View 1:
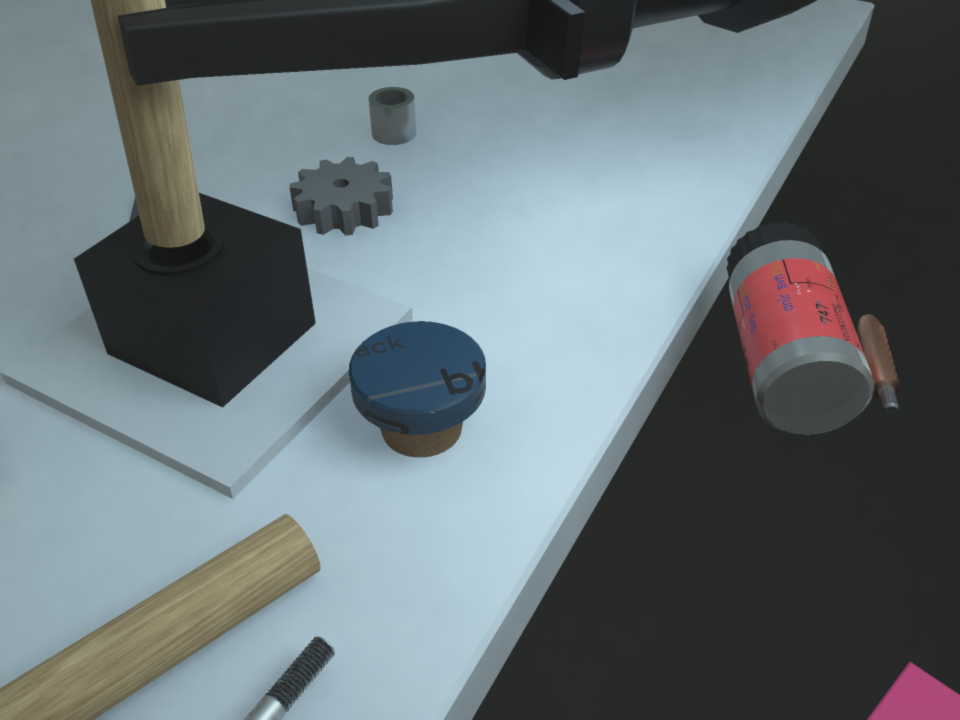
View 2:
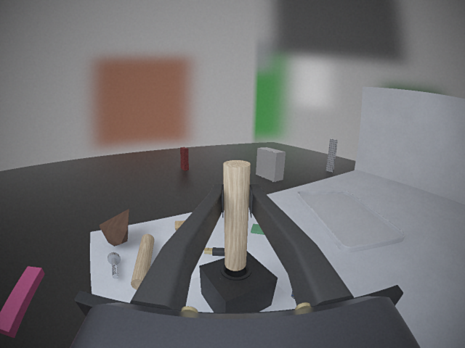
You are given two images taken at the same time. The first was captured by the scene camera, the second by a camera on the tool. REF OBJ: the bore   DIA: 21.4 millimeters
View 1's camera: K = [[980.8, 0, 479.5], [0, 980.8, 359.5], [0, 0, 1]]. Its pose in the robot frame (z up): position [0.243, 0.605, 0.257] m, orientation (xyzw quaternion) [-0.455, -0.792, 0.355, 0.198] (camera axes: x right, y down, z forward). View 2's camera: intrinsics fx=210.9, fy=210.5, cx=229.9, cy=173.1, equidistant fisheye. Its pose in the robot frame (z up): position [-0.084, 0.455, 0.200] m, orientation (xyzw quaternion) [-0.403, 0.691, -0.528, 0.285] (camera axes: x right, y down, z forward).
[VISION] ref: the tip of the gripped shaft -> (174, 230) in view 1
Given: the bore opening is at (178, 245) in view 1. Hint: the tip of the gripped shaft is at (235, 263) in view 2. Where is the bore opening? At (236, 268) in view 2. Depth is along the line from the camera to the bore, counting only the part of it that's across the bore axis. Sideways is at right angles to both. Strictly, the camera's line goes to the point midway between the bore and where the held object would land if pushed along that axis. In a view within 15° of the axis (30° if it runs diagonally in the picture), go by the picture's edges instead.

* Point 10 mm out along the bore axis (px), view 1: (171, 221)
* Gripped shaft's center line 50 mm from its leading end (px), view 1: (148, 100)
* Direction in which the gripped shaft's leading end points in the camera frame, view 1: [-0.04, 0.74, 0.67]
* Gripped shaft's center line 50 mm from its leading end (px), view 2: (236, 221)
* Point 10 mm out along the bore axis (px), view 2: (236, 261)
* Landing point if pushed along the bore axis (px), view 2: (235, 268)
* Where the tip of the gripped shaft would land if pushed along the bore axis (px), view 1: (178, 246)

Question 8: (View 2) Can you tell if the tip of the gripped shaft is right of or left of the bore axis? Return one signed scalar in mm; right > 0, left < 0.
-1

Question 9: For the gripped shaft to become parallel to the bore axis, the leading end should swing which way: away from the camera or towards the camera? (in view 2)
Towards

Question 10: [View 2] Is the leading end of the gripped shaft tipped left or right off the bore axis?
Right

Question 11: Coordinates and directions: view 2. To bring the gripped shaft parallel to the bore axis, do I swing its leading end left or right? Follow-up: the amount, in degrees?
Left, 2°
